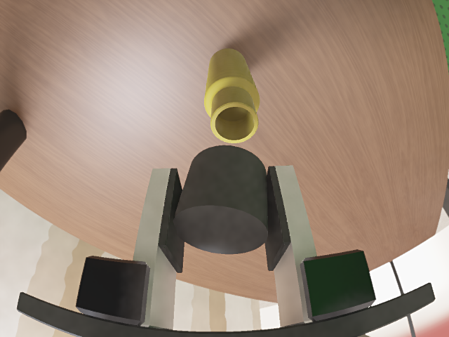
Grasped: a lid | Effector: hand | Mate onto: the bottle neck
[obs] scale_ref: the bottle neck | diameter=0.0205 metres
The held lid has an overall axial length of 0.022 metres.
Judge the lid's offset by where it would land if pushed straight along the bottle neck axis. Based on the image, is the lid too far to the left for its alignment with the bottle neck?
Yes
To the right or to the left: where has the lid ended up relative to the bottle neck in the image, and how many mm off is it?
To the left, 4.0 mm
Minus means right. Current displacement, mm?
4.0 mm
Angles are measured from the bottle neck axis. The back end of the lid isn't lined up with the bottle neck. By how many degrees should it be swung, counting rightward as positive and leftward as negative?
+8°
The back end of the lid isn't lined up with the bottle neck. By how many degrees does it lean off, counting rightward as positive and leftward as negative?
-8°
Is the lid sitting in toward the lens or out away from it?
out
